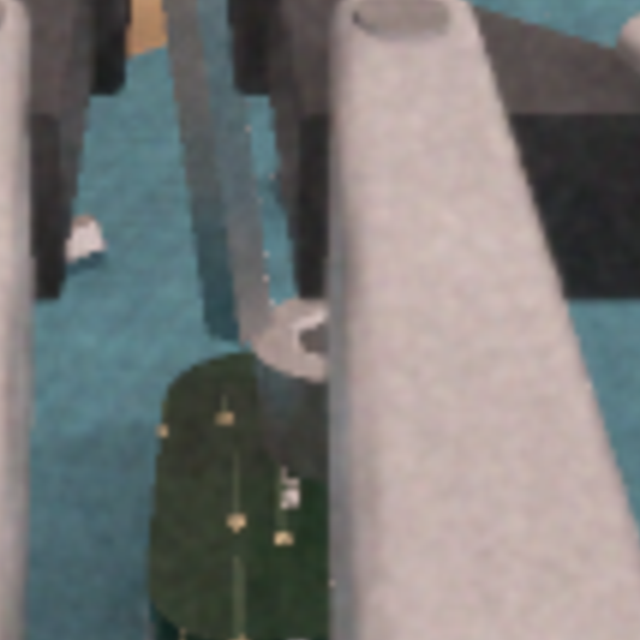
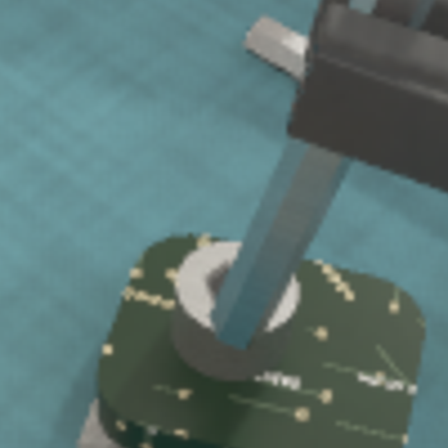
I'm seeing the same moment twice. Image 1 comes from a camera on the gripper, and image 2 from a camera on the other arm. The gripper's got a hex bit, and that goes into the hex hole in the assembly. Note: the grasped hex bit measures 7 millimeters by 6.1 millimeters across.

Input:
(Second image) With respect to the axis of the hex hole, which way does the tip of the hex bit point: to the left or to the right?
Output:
left
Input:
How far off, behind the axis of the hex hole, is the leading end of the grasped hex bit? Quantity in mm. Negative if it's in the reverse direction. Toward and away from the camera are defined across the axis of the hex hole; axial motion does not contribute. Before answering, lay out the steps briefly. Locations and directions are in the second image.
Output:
The second image: tip at [235, 327], hex hole at [237, 286]
The first image: tip at [239, 322], hex hole at [334, 332]
Let g be the gap along the axis, d the offset away from the second image's camera, and s the offset to the right in the second image
s ≈ 0.5 mm
In the second image it looks -4.9 mm out along the axis: 0.66 g + 0.75 d = -4.9
In the first image it looks -8.5 mm across the axis (right is positive): 0.99 d + 0.12 s = -8.5
Solving: g = 2.4 mm, d = -8.6 mm
So: -8.6
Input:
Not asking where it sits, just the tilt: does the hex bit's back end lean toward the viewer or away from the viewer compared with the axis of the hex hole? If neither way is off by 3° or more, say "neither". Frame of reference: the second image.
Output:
neither
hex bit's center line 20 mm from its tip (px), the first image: [214, 128]
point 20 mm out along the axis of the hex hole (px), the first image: [312, 121]
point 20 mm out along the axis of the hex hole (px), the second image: [255, 172]
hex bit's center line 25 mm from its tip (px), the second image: [300, 193]
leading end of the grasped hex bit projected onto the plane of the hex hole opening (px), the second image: [233, 340]
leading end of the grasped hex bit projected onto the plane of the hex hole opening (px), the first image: [242, 347]
